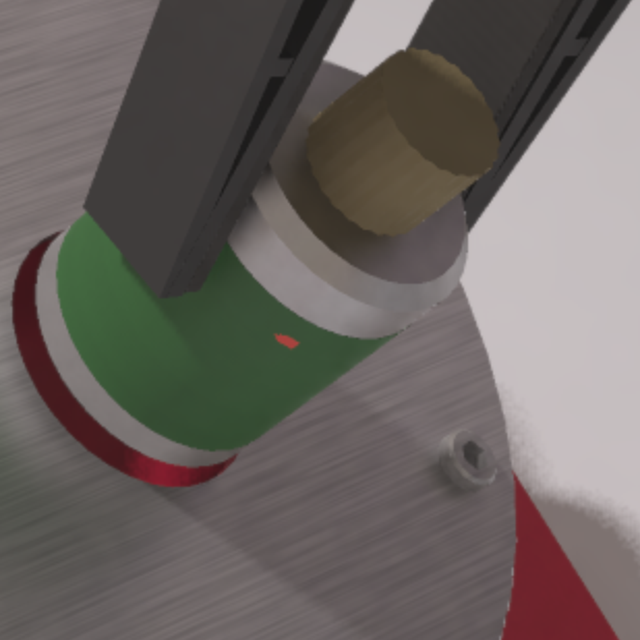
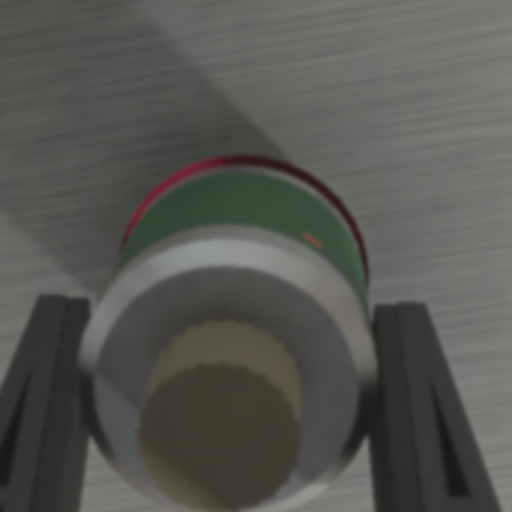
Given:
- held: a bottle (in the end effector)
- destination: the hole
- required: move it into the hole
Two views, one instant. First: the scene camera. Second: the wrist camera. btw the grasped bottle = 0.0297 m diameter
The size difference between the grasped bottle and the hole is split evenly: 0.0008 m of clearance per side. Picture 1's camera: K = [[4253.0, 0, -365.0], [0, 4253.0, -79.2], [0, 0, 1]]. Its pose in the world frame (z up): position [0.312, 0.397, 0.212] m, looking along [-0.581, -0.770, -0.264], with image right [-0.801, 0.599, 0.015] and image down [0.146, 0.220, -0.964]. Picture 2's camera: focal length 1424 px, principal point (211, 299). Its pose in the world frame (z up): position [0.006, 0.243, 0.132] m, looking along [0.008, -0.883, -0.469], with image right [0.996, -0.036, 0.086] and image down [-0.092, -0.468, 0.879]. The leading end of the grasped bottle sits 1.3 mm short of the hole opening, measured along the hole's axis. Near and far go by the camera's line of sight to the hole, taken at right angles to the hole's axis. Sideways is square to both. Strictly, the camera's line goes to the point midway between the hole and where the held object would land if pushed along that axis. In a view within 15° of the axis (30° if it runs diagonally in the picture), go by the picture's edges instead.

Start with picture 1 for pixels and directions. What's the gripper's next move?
It's lined up and straight, so push it straight in.
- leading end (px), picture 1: (139, 350)
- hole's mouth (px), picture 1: (132, 355)
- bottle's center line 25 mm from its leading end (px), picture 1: (283, 236)
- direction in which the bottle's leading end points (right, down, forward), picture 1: [-0.51, 0.54, 0.67]
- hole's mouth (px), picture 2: (242, 277)
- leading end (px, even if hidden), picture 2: (241, 280)
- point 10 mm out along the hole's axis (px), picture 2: (239, 301)
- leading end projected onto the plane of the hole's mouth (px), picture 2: (242, 277)
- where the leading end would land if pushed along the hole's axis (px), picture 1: (132, 355)

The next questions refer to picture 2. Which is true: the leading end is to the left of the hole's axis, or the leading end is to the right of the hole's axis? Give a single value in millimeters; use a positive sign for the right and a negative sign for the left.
-0.1
